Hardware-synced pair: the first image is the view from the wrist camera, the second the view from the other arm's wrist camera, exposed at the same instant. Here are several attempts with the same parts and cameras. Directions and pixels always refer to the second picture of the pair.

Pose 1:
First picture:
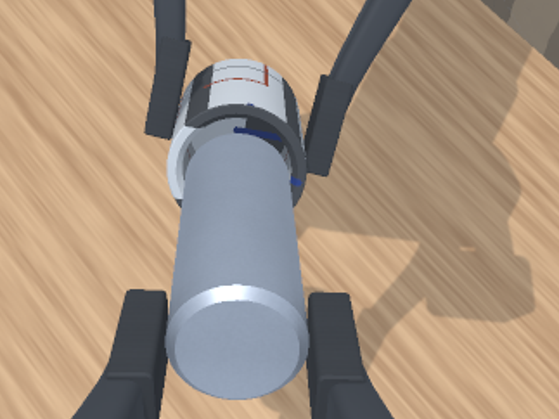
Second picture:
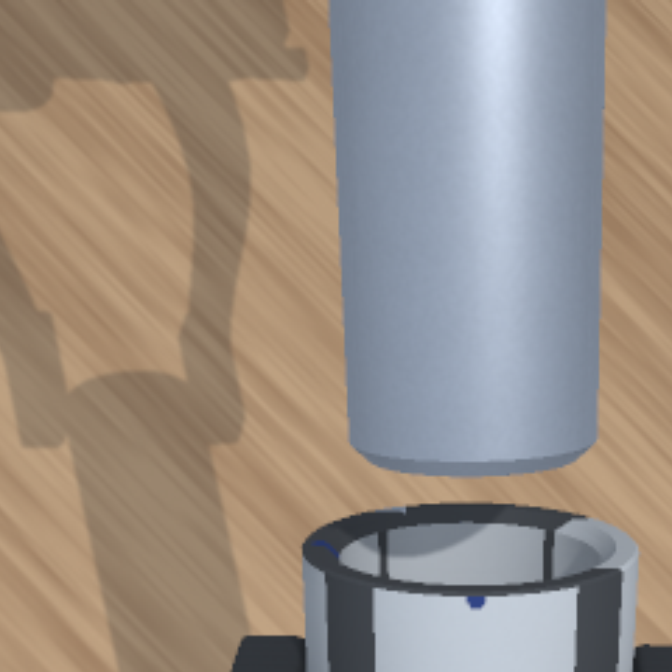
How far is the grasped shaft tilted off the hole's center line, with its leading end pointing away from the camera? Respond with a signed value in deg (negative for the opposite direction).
-1

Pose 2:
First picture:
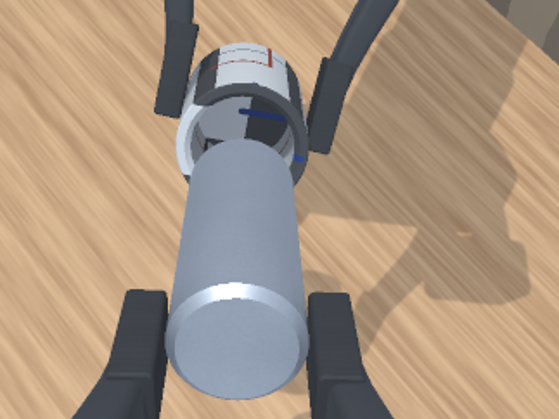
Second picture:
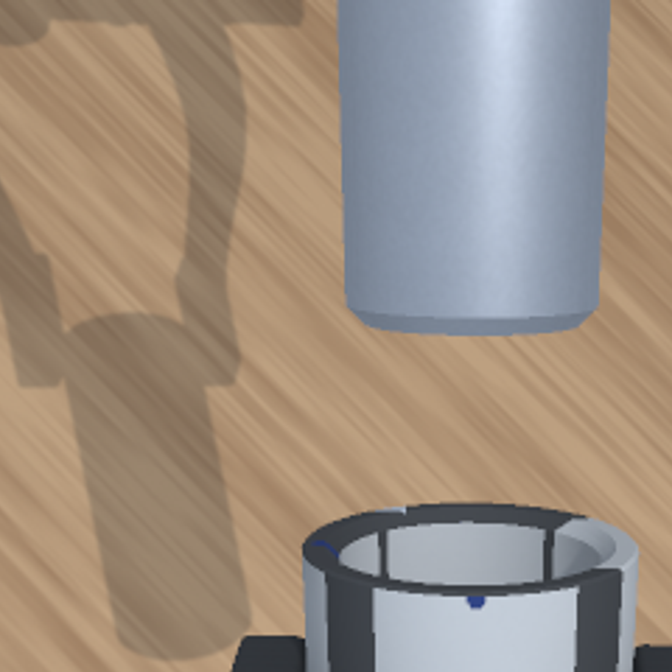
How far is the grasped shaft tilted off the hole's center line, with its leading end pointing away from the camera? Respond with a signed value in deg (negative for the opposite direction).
0

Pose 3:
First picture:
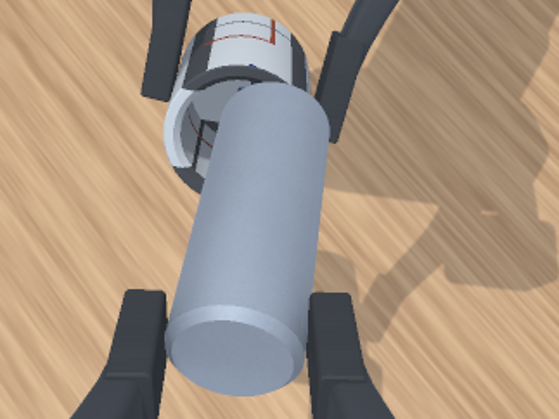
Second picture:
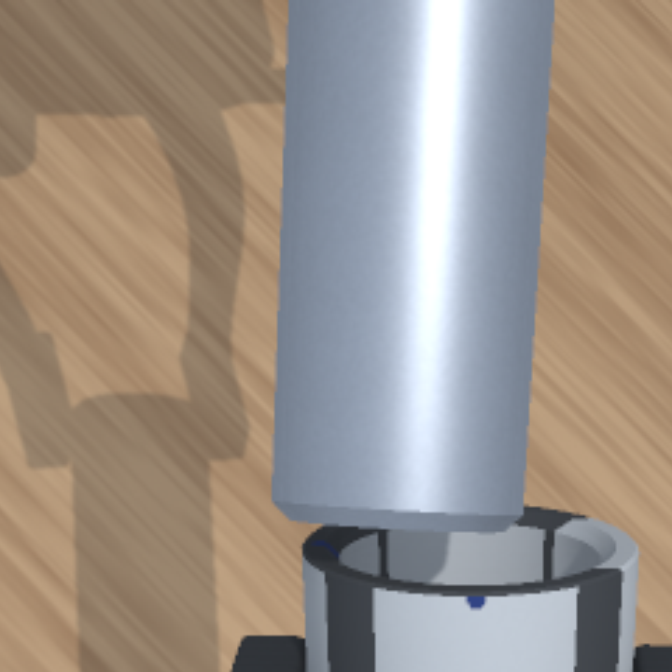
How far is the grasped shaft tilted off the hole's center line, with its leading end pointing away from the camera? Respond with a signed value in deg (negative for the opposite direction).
-13

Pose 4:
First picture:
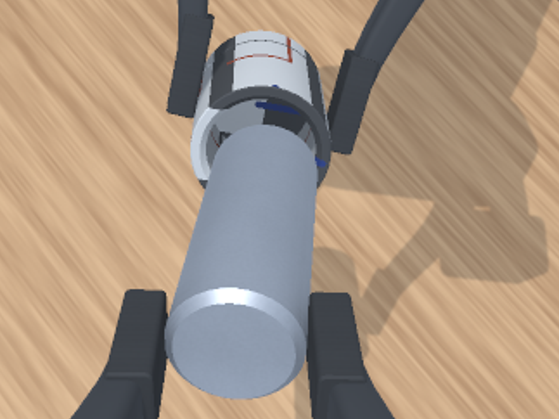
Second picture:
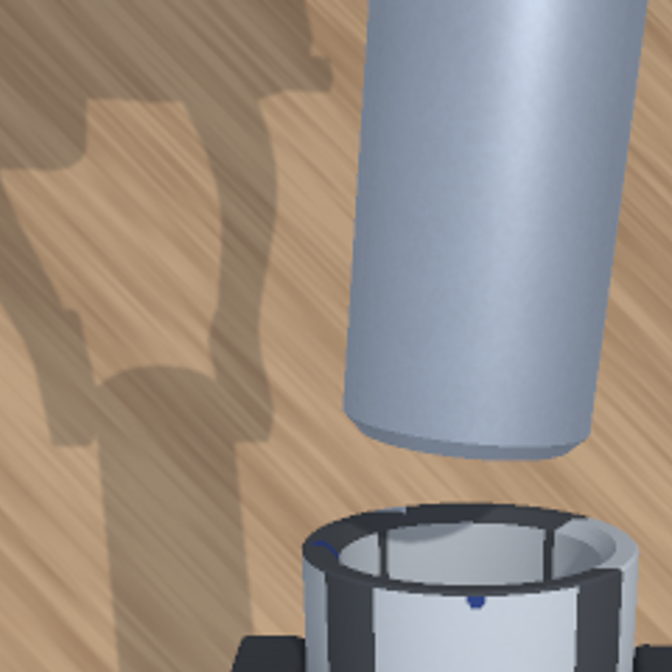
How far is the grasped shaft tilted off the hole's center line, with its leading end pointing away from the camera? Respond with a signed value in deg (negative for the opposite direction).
0
